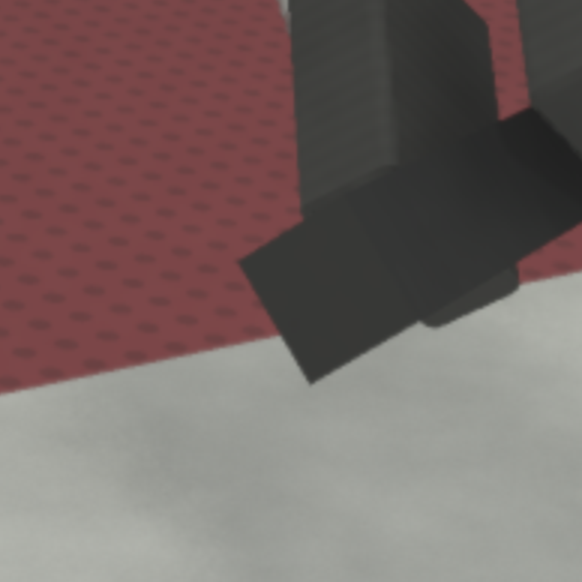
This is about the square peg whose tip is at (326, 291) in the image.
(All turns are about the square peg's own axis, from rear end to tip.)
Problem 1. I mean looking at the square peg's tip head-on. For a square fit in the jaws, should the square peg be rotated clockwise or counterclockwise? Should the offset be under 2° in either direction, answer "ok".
clockwise
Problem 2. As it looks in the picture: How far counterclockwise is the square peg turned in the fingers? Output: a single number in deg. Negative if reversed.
5
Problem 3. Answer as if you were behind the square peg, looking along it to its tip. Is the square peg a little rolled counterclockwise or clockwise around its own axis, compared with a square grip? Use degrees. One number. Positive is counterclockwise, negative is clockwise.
-5
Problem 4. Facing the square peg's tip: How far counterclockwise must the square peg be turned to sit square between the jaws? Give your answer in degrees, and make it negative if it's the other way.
-5
